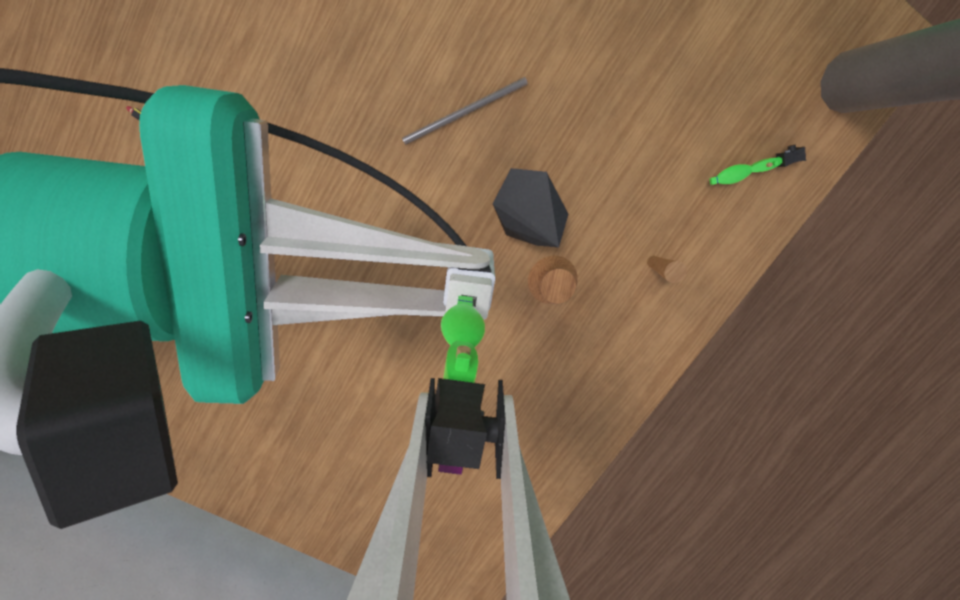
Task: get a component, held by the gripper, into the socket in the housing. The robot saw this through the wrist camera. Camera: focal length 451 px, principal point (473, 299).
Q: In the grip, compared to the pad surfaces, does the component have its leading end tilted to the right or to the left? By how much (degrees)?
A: 0 degrees

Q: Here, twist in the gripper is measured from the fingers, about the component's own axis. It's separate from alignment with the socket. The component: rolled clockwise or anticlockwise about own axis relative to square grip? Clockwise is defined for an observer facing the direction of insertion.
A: Clockwise

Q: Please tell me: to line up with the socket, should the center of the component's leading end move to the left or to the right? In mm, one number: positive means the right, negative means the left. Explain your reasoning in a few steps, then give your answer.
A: Leading end at (464, 300), socket at (468, 300)
Gap along the axis ≈ 0.5 mm
Pushed straight in, it lands at (464, 299)
Its miss has a component of 3.8 px to the left
Scale that way ≈ 2.35 px/mm
Offset = 3.8 / 2.35 = 1.6 mm
Answer: 1.6

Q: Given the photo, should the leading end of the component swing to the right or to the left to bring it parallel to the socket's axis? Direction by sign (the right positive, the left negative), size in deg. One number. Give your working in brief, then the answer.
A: Leading end at (464, 300)
50 mm back along its center line: (461, 363)
If it were straight, that would be at (460, 368)
The difference has a component of 0.6 px to the right
At about 3.08 px/mm, that's 0.6 / 3.08 = 0.2 mm
Its tail end leans asin(0.2 / 50) = 0° that way
Answer: 0
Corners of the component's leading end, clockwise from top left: (458, 294), (472, 297), (471, 305), (457, 303)
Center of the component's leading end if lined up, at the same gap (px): (468, 301)
